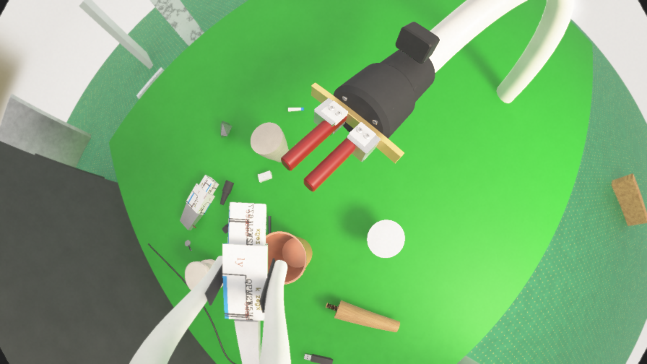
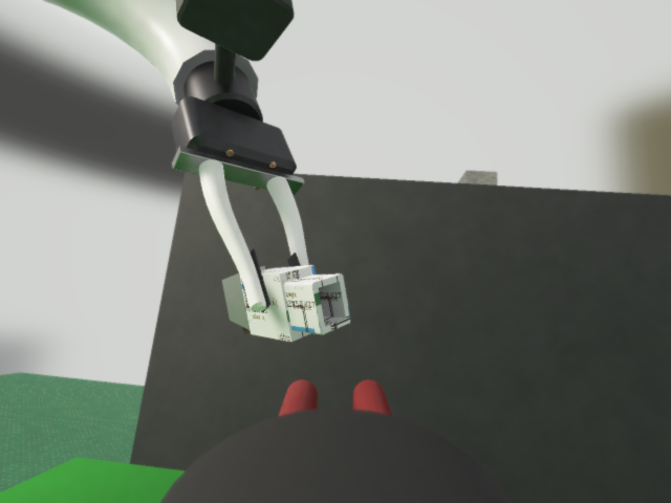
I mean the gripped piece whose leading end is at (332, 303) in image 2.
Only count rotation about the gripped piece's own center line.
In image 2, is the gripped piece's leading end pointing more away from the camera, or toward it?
Toward

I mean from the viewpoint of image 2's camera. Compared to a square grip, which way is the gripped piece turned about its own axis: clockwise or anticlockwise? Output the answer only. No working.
Anticlockwise
